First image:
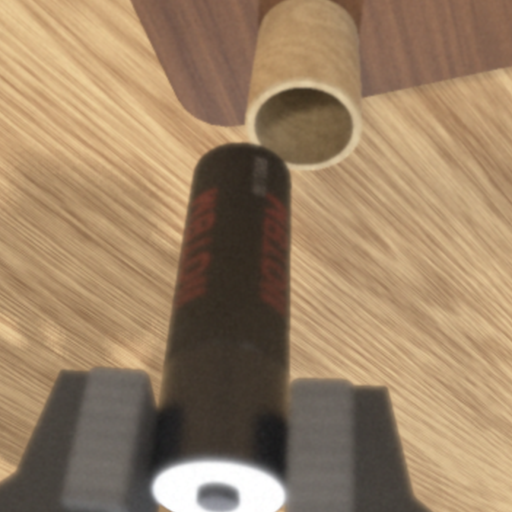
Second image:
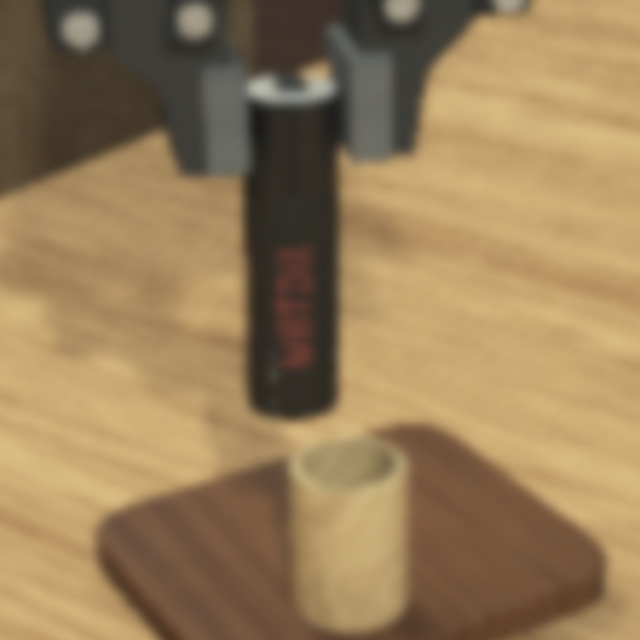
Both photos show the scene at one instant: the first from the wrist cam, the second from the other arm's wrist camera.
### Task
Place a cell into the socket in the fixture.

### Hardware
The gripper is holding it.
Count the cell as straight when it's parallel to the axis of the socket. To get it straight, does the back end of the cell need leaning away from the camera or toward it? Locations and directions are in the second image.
Toward the camera
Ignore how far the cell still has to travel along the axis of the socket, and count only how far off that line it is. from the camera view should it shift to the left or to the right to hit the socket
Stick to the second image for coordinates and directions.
to the right
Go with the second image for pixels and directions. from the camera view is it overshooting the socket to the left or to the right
to the left
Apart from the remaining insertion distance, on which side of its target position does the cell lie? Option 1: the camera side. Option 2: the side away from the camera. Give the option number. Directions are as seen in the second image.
1
